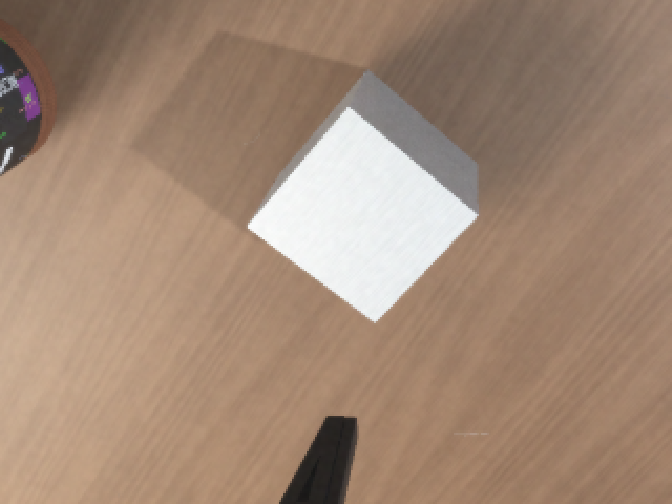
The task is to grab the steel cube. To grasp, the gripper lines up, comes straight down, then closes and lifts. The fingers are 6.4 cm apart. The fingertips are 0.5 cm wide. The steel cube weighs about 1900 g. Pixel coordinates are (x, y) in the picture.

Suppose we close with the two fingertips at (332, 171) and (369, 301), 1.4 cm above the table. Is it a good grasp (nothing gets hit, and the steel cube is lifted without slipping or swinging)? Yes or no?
No
